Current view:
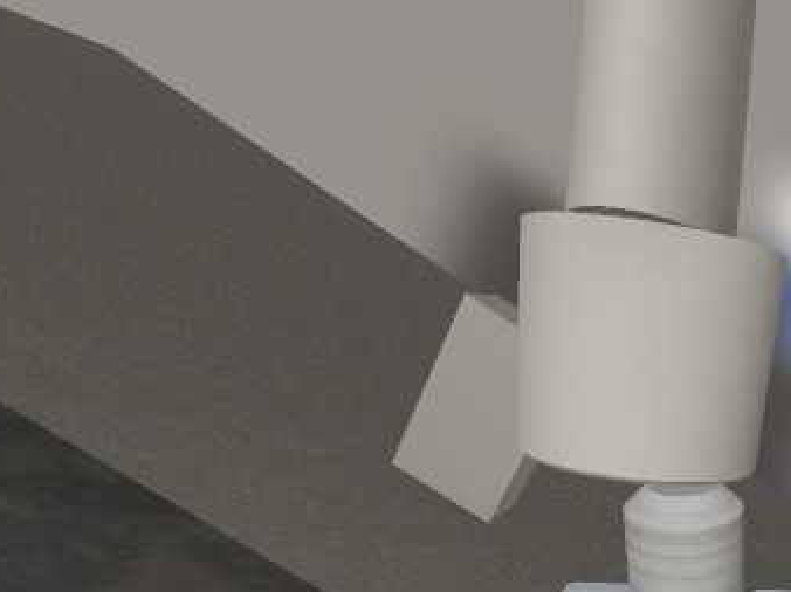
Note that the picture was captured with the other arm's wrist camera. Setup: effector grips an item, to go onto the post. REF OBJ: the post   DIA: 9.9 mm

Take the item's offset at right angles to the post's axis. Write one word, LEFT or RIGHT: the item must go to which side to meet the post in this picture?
RIGHT
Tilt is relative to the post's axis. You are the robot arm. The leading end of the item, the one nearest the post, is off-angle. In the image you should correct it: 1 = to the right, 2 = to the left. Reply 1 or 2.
1
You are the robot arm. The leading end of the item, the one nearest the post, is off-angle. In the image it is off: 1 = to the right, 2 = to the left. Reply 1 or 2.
2
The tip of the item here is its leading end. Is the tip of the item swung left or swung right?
It's swung left.
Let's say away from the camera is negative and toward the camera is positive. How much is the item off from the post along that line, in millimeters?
+5.1 mm
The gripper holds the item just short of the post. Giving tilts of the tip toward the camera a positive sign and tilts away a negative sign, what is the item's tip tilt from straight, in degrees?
+7°
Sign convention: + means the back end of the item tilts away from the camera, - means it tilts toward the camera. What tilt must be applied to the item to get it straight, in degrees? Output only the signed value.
-7
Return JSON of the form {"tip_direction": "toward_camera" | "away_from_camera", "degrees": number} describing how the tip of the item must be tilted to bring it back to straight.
{"tip_direction": "away_from_camera", "degrees": 7}
